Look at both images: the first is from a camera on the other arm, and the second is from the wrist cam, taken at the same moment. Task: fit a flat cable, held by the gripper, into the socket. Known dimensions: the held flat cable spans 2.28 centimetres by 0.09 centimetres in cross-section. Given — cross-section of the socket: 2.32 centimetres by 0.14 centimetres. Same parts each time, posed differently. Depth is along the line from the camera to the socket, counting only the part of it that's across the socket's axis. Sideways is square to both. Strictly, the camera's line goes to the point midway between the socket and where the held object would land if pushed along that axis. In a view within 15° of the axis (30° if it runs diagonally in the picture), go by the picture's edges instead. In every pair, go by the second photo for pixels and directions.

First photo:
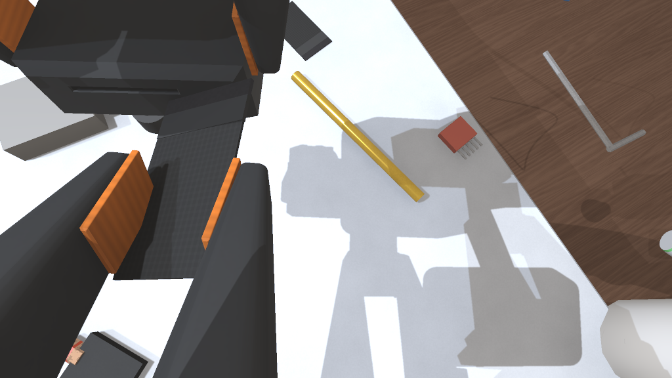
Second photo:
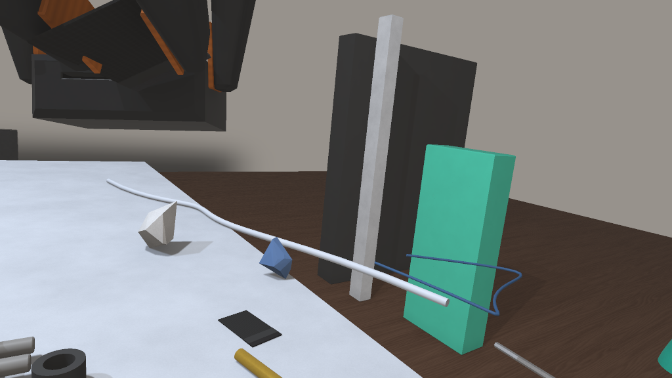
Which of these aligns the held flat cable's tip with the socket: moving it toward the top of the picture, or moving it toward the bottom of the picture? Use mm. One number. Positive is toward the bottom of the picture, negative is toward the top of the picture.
10

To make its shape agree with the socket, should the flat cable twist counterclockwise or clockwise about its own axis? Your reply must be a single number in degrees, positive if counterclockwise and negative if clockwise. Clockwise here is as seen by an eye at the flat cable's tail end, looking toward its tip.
-26

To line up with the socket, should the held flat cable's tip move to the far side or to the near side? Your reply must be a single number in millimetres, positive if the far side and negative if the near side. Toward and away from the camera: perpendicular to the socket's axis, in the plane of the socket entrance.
16

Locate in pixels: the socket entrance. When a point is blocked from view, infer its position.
[105, 76]

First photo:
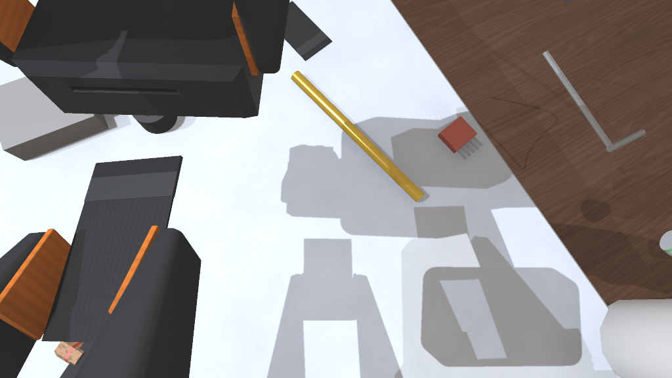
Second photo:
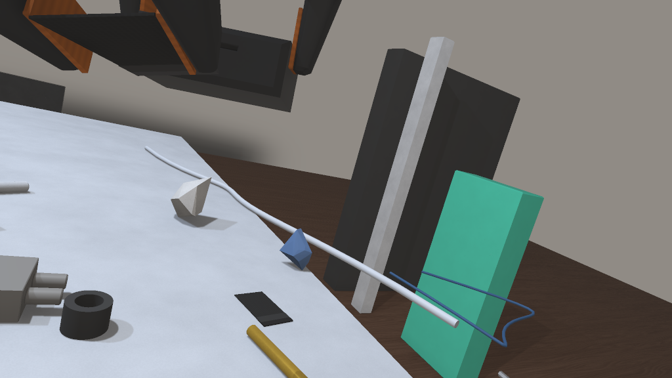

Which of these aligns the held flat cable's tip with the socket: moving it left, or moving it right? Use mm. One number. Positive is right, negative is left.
3

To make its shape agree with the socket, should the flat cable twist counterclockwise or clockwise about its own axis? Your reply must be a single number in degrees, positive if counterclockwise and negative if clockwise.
-13

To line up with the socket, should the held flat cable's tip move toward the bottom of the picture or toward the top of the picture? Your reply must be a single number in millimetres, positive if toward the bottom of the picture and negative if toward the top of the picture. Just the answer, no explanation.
-12

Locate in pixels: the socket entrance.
[199, 41]

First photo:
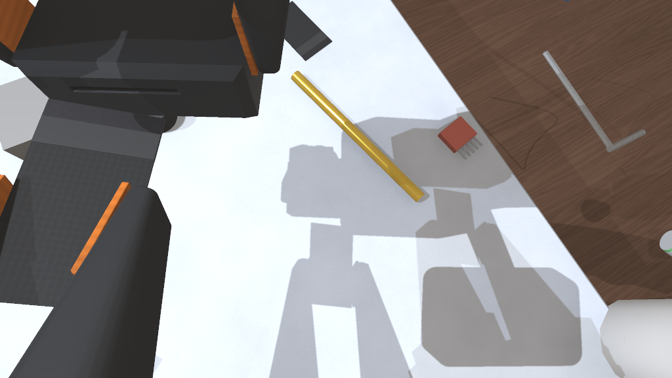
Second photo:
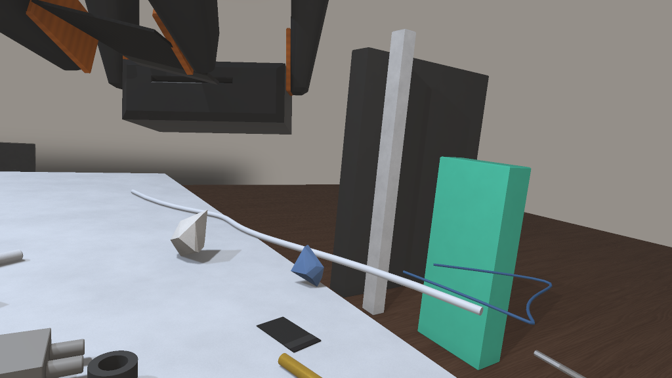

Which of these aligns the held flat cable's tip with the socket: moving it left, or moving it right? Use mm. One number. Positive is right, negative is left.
2

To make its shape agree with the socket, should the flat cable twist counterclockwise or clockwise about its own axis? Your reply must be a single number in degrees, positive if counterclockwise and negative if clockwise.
13

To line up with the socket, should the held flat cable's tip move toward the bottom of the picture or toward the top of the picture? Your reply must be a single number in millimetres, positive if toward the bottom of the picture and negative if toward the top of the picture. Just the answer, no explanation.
0

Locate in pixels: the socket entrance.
[192, 79]

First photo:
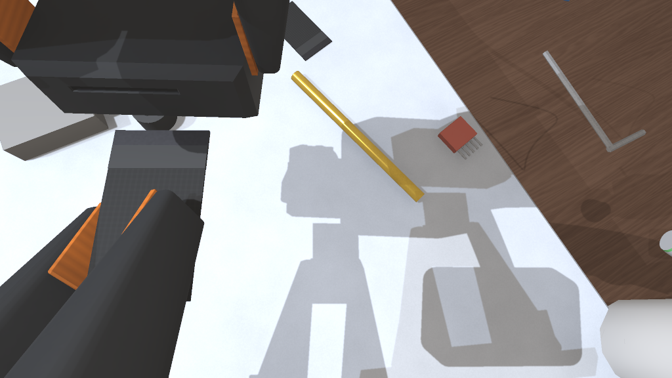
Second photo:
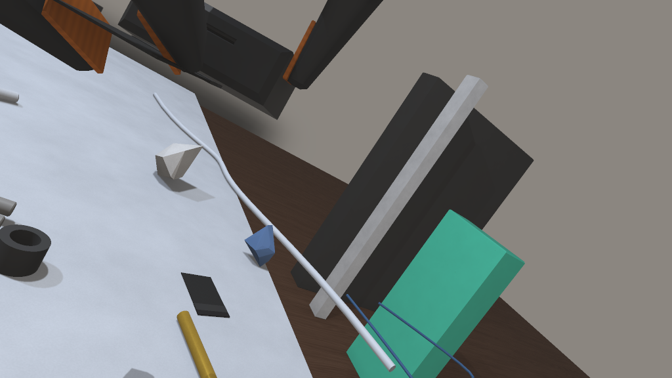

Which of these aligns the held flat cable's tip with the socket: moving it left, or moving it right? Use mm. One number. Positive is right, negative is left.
3

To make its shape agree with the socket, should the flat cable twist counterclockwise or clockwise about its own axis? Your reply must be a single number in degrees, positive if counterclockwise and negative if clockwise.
0

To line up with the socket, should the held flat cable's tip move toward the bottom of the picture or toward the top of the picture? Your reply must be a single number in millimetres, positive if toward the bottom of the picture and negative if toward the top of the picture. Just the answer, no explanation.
-13

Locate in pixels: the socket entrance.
[198, 22]

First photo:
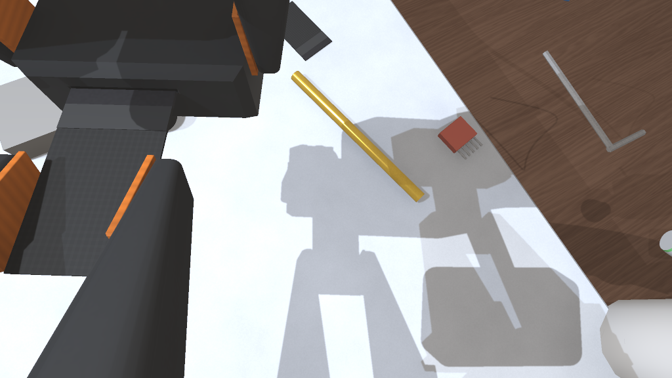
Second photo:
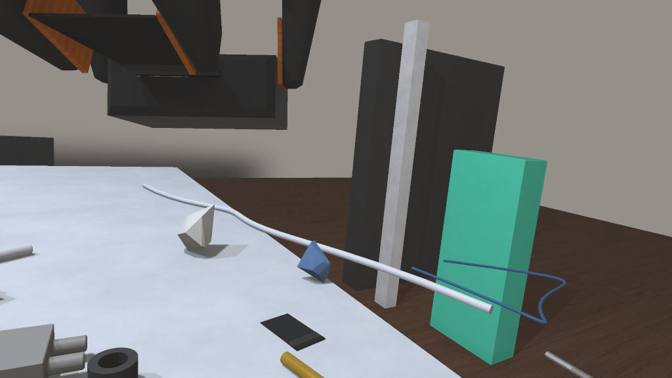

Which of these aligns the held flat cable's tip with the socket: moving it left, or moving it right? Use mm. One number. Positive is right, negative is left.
0

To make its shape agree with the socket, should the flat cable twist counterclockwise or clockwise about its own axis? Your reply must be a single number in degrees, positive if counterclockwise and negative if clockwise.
0

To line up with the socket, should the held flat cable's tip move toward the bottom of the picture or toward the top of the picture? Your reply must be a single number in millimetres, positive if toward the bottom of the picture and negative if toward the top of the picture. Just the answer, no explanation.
0

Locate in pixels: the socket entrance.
[178, 73]

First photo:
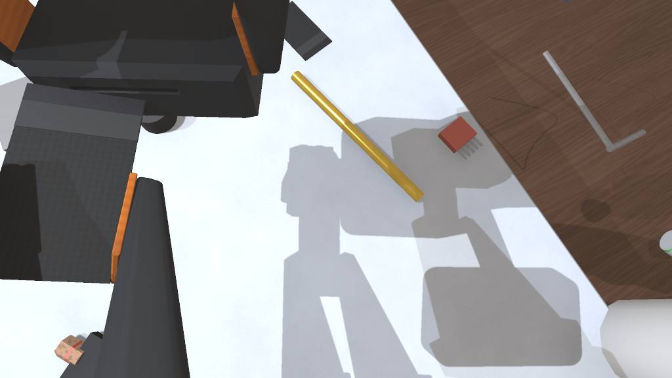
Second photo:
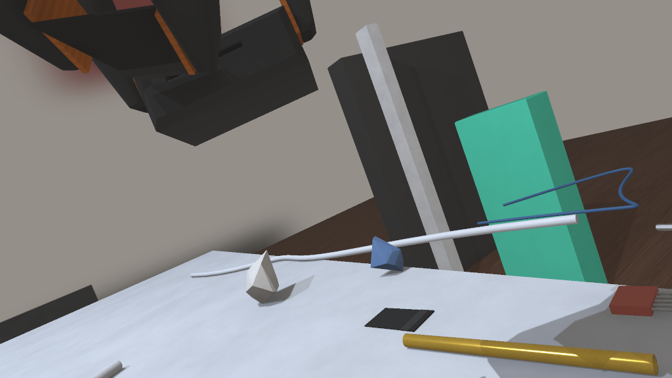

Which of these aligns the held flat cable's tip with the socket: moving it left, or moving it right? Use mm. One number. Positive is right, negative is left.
7

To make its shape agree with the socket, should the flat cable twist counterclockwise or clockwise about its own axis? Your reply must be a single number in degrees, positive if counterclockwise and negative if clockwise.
16

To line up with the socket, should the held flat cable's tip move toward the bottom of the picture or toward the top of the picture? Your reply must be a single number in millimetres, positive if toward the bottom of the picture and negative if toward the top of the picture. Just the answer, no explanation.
-4

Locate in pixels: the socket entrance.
[204, 61]
